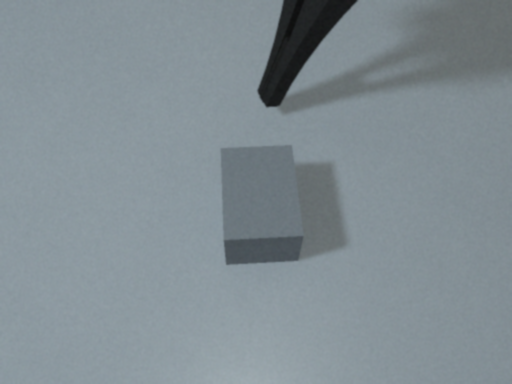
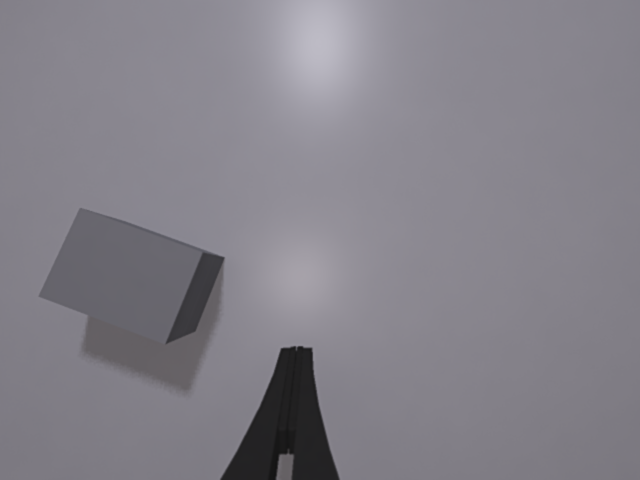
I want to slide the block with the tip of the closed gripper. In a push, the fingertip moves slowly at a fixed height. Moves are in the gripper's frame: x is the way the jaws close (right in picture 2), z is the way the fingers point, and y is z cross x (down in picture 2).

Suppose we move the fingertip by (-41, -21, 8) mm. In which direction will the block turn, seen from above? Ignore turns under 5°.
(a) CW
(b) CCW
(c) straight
c

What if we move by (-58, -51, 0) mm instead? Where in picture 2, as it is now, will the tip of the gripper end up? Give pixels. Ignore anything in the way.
(109, 214)

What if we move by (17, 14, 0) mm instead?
(344, 389)

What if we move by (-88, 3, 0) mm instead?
(50, 365)
